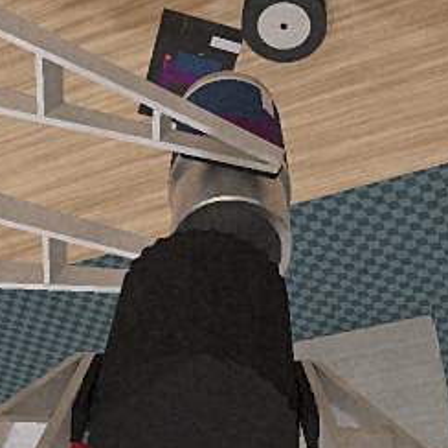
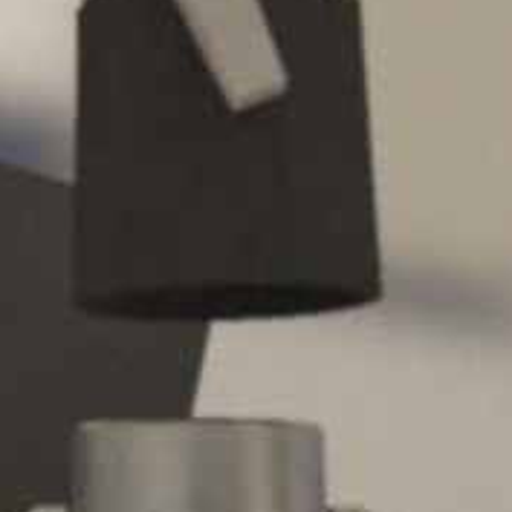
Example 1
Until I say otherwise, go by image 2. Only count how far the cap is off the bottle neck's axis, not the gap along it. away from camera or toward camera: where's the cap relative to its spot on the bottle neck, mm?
toward camera, 5 mm
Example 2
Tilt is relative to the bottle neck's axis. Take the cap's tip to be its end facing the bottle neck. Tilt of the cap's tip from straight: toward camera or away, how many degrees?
Away, 1.9°
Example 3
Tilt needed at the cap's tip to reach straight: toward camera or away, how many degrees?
Toward, 1.9°
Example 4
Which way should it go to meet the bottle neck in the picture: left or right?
Left
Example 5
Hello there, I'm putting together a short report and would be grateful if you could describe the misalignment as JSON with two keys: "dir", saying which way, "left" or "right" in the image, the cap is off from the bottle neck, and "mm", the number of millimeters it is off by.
{"dir": "right", "mm": 3}
